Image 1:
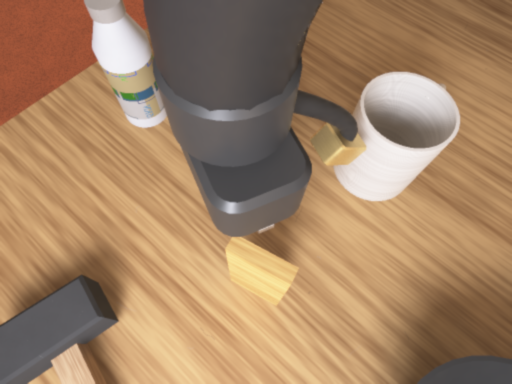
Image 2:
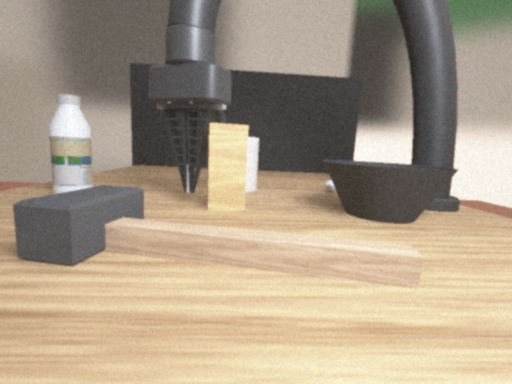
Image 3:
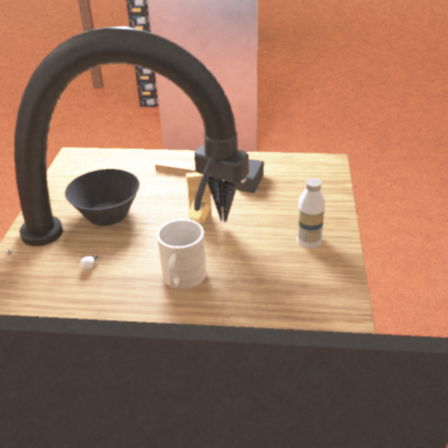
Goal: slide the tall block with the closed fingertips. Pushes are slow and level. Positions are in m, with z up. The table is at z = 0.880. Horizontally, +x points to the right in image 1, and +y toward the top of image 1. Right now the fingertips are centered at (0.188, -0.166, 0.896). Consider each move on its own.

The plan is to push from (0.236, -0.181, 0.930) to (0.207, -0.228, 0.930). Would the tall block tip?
Yes

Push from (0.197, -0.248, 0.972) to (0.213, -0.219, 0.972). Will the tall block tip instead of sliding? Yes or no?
Yes

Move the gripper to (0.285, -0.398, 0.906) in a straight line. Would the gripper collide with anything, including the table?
Yes

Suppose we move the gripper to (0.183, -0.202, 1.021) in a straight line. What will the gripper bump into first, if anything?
Nothing
